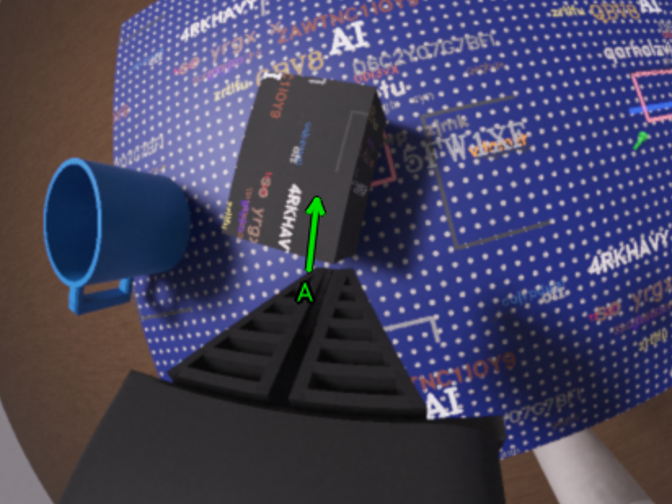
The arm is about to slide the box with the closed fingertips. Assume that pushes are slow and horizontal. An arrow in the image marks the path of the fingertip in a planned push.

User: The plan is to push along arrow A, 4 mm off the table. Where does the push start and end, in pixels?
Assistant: From (308, 269) to (317, 199)

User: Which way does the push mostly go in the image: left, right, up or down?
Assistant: up

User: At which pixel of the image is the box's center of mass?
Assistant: (310, 169)

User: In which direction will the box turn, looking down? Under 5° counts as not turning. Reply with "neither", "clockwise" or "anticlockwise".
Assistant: neither
